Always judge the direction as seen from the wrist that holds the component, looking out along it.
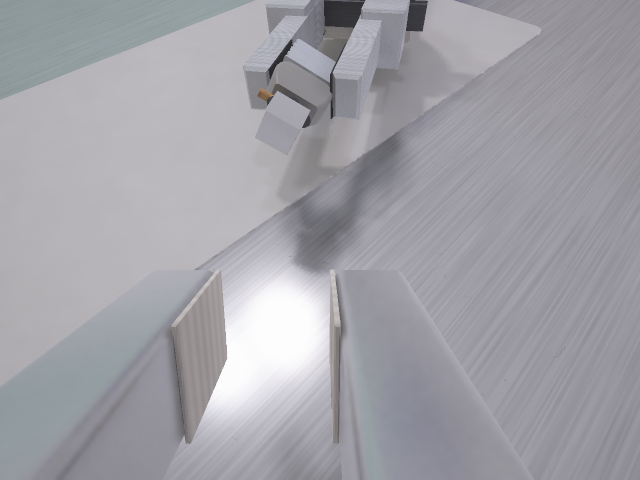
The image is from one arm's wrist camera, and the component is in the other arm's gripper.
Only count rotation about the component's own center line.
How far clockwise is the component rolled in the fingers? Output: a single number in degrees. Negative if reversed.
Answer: -28
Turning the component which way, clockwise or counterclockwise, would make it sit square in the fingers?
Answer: Clockwise
